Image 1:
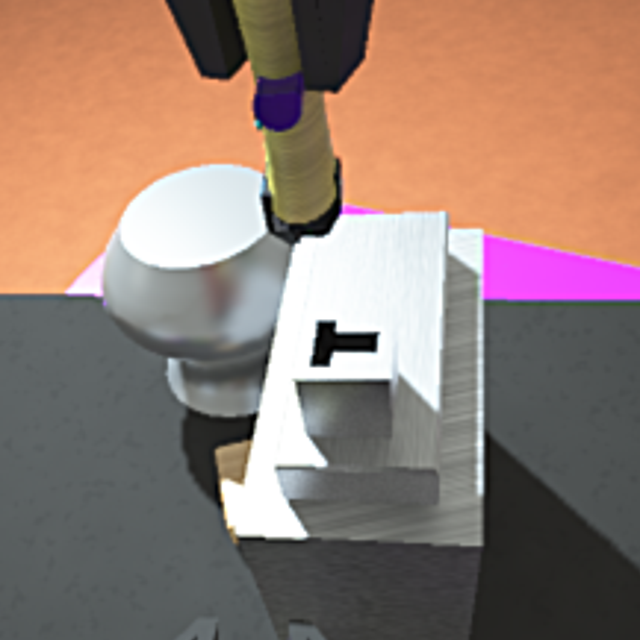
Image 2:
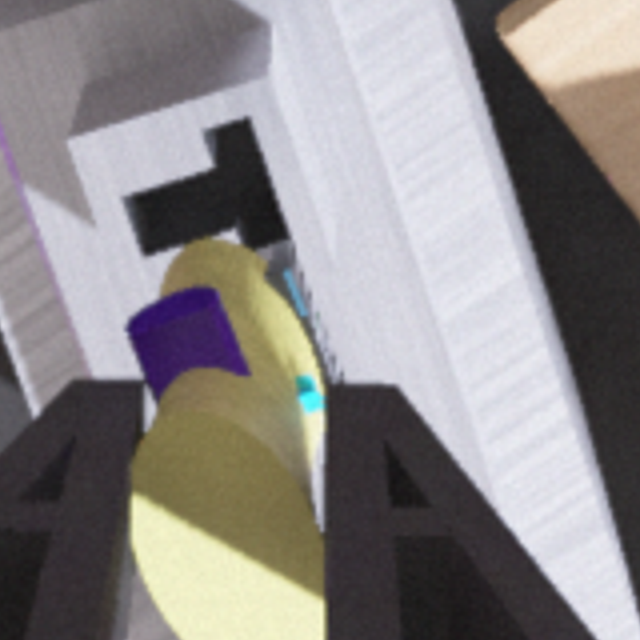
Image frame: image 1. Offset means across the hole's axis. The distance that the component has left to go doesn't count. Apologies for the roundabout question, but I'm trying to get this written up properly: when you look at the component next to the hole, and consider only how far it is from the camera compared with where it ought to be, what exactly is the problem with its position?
It's too far from the camera

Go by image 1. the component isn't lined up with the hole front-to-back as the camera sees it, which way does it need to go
forward, toward the camera

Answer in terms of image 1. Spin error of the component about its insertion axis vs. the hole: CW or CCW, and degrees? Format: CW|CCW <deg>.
CCW 3

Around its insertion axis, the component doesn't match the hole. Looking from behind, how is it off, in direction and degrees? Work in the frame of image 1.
Counter-clockwise by 3°

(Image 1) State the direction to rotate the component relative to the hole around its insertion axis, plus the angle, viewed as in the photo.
clockwise, 3°

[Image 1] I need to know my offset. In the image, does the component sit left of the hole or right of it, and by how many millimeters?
Left of it, 3.6 mm

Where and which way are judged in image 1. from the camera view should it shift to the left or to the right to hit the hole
to the right

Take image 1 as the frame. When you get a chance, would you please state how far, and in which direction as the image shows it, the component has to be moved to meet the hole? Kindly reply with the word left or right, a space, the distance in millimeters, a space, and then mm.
right 3.6 mm
